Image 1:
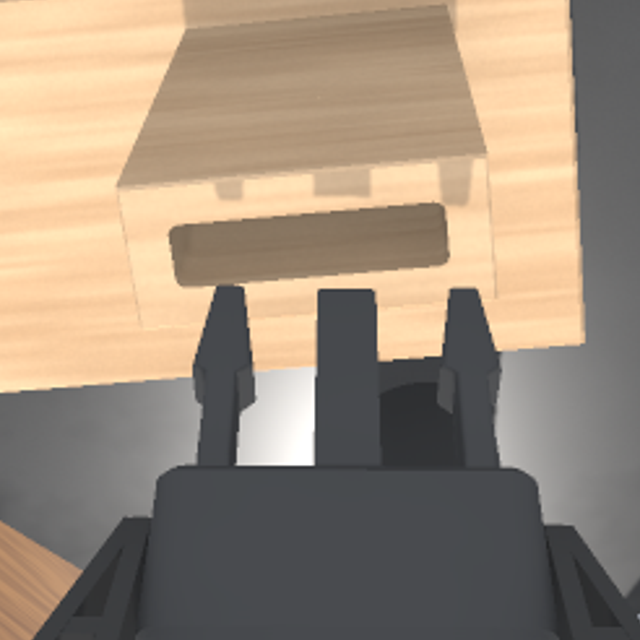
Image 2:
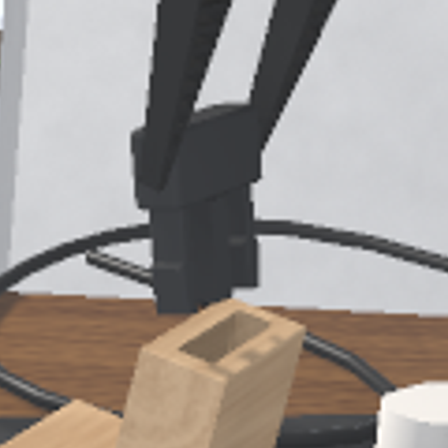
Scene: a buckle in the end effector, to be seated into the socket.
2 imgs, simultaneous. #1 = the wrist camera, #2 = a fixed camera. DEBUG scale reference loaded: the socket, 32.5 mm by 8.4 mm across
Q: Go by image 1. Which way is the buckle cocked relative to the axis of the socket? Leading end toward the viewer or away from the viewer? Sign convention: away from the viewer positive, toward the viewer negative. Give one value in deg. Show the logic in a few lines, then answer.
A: If it were straight, the buckle would be seen about 32° from end-on
It's seen about 52° from end-on
Its tail end leans 52 - 32 = 20° away from the viewer, so its leading end points toward the viewer
So: -20
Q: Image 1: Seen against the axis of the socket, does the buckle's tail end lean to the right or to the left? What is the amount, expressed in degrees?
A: 1° right
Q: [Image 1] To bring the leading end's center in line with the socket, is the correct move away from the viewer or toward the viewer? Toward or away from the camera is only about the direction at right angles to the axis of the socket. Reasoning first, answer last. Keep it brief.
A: Image 1: leading end at [346, 309], socket at [309, 245]
Image 2: leading end at [208, 300], socket at [226, 336]
Let g be the gap along the axis, d the offset away from image 1's camera, and s the offset to the right in image 1
s ≈ 4.5 mm
In image 1 it looks 6.6 mm out along the axis: 0.48 g + 0.88 d - 0.03 s = 6.6
In image 2 it looks 6.1 mm out along the axis: 0.93 g + 0.16 d - 0.33 s = 6.1
Solving: g = 7.5 mm, d = 3.5 mm
So: Toward
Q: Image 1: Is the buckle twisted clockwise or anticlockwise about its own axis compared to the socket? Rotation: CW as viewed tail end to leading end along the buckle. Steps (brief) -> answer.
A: Across its leading end, its midline runs from [217, 308] to [475, 310]
Matched to the socket, that would run from [218, 317] to [476, 300]
So it's rolled about 6° clockwise
So: Clockwise
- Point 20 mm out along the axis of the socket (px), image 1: [302, 343]
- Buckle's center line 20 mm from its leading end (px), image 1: [346, 476]
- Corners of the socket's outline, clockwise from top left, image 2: [175, 349], [238, 309], [274, 323], [212, 364]
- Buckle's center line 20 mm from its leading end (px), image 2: [201, 203]
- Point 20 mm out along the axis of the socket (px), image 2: [249, 246]
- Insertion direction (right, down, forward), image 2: [-0.20, 0.91, 0.35]
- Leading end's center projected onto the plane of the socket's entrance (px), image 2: [200, 334]
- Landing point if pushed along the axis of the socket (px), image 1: [346, 274]
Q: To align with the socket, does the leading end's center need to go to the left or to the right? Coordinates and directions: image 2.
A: Right
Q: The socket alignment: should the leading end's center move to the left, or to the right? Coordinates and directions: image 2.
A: Right
